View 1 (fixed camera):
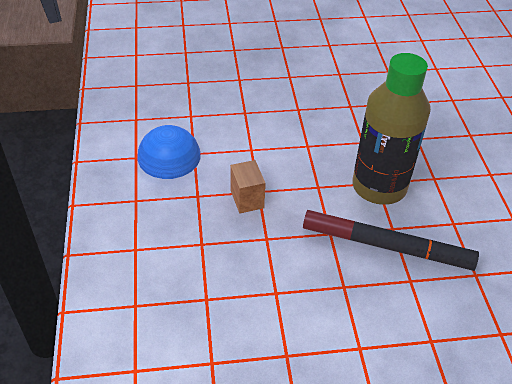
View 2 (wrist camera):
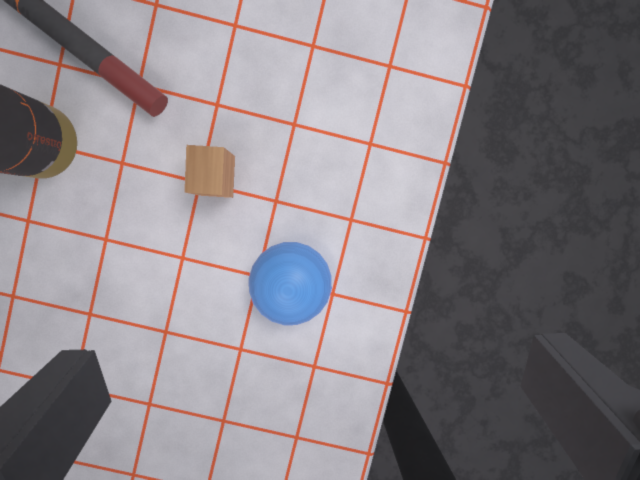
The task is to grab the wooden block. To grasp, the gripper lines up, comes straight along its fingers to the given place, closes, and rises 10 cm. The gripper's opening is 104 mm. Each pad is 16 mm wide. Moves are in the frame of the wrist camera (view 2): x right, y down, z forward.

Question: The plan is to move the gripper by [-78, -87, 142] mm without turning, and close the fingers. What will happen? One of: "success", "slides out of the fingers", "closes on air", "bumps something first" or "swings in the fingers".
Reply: success

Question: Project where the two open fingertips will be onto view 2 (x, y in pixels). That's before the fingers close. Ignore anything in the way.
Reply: [113, 154] and [277, 150]

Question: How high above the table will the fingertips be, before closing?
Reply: 16 mm
